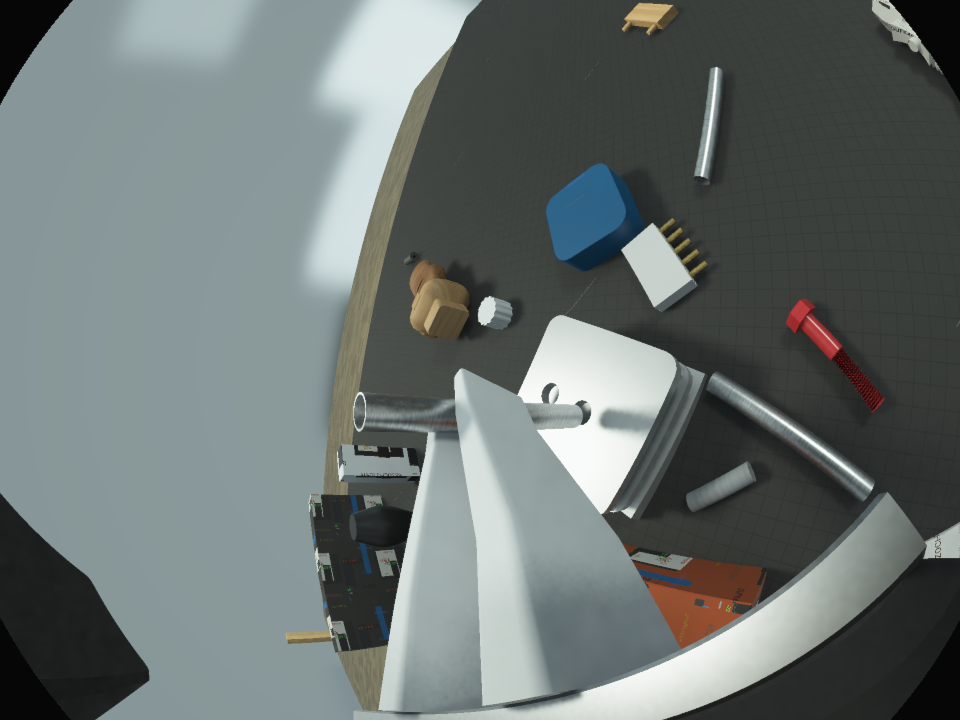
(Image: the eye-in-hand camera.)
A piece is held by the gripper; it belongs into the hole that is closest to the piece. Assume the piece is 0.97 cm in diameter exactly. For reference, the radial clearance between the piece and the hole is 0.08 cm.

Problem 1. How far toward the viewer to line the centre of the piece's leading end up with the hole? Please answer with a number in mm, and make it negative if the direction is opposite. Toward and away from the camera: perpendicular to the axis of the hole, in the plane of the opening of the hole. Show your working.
Tip at (572, 416), hole at (580, 412)
Gap along the axis ≈ 10.3 mm
Pushed straight in, it lands at (586, 419)
Its miss has a component of 7.3 px toward the viewer
Scale that way ≈ 1.86 px/mm
Offset = 7.3 / 1.86 = 3.9 mm
=> -3.9

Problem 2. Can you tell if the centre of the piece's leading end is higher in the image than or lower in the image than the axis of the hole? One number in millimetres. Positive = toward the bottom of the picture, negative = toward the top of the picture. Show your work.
Tip at (572, 416), hole at (580, 412)
Gap along the axis ≈ 10.3 mm
Pushed straight in, it lands at (586, 419)
Its miss has a component of 5.0 px toward the bottom of the picture
Scale that way ≈ 2.32 px/mm
Offset = 5.0 / 2.32 = 2.2 mm
=> 2.2

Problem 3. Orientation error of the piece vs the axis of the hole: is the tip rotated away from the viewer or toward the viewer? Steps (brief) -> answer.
Tip at (572, 416)
50 mm back along its center line: (476, 416)
If it were straight, that would be at (476, 393)
The difference has a component of 4.8 px toward the viewer
At about 1.97 px/mm, that's 4.8 / 1.97 = 2.4 mm
Its back end leans asin(2.4 / 50) = 3° that way, so its tip points away from the viewer
=> away

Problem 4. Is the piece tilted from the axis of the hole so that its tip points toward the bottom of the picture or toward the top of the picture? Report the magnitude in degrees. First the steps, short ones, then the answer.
Tip at (572, 416)
50 mm back along its center line: (476, 416)
If it were straight, that would be at (476, 393)
The difference has a component of 21.6 px toward the bottom of the picture
At about 3.28 px/mm, that's 21.6 / 3.28 = 6.6 mm
Its back end leans asin(6.6 / 50) = 8° that way, so its tip points toward the top of the picture
=> up, 8°

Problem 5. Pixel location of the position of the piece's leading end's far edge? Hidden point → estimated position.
(563, 414)

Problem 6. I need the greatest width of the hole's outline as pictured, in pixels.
26 px

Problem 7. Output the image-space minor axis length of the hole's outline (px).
20 px

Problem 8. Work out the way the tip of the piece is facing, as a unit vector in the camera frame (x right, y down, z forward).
[0.77, 0.12, 0.63]

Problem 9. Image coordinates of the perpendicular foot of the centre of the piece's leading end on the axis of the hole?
(566, 409)

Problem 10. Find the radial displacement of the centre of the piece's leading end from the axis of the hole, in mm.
4.5 mm
